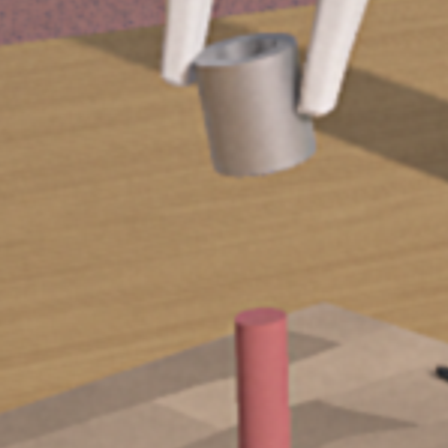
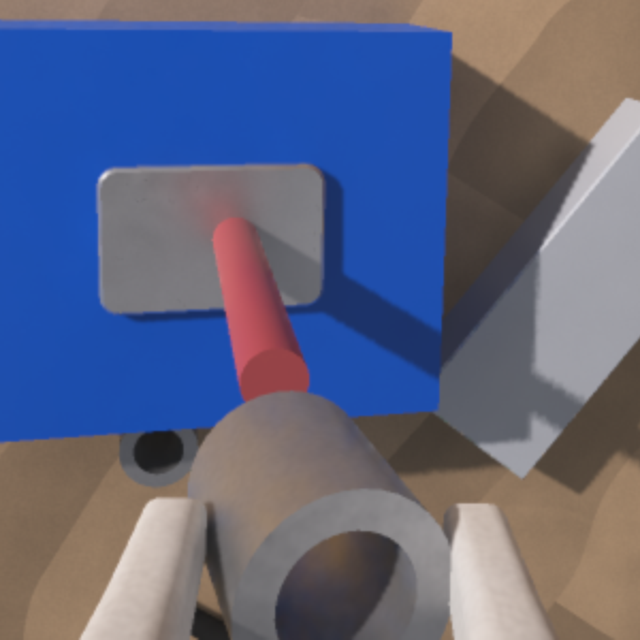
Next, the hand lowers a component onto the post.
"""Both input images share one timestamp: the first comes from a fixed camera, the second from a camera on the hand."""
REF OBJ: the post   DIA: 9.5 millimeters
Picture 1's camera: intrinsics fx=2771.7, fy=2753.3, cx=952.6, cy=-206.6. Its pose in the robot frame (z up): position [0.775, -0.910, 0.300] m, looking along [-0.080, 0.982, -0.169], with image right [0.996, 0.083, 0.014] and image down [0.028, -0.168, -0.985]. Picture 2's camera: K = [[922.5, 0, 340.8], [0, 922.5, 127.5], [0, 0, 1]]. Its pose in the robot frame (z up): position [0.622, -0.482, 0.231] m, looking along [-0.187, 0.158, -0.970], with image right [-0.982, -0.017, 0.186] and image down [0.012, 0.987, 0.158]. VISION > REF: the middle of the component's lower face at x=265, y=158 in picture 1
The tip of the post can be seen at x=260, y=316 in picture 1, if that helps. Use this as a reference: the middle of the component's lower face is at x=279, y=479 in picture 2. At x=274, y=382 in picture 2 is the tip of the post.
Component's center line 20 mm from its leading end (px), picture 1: x=245, y=56
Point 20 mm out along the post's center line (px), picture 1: x=257, y=214
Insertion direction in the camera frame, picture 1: [-0.01, 0.99, 0.17]
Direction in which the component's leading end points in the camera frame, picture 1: [0.12, 0.97, 0.22]
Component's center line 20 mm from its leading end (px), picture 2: x=342, y=593
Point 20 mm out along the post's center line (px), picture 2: x=295, y=456
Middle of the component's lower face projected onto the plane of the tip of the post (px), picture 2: x=250, y=353
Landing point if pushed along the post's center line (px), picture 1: x=270, y=325

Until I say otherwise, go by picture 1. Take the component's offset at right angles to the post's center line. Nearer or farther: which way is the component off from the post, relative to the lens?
Nearer

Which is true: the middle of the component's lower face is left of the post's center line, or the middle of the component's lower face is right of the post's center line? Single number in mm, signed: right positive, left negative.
+1.7

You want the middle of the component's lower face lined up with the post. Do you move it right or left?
Left

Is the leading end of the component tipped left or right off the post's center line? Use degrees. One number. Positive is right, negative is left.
+8.3

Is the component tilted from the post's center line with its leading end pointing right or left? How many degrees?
Right, 8.3 degrees

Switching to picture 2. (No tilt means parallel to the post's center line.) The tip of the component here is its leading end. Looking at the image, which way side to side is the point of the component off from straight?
Left

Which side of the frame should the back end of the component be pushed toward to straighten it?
Left
